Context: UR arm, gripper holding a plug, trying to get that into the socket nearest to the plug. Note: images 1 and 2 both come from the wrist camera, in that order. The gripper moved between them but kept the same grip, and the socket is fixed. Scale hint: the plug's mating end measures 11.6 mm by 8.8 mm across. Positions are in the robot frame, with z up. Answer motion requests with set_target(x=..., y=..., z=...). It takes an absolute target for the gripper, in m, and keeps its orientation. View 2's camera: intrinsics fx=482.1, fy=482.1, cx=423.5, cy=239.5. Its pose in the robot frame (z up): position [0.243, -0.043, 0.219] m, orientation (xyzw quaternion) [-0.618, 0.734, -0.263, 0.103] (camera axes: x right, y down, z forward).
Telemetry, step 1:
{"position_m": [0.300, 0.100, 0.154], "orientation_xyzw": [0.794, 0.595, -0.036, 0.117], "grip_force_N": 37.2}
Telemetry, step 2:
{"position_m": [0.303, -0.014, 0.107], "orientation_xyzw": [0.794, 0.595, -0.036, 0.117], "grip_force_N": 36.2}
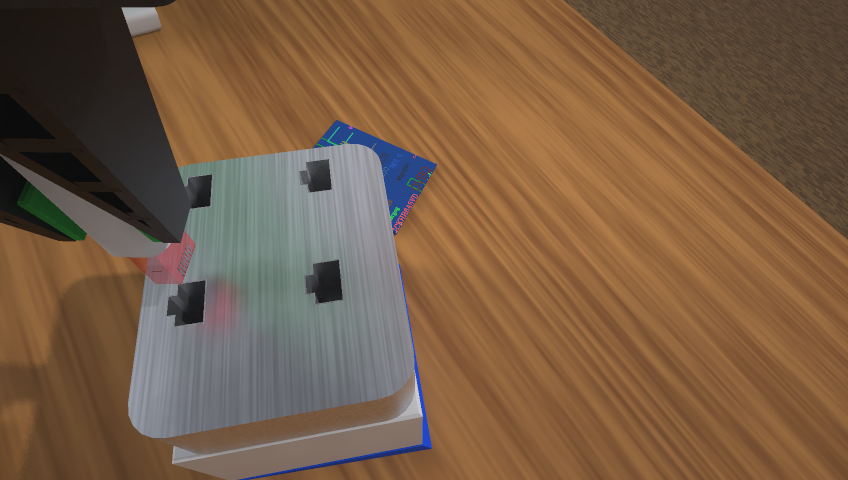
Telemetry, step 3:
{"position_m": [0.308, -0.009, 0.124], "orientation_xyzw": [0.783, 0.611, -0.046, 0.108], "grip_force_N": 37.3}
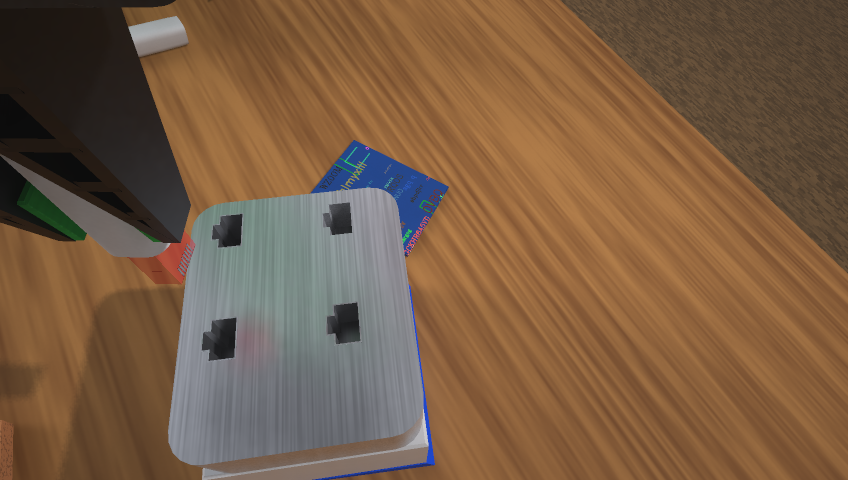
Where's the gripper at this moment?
[0.308, -0.009, 0.124]
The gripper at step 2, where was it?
[0.303, -0.014, 0.107]
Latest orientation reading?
[0.783, 0.611, -0.046, 0.108]
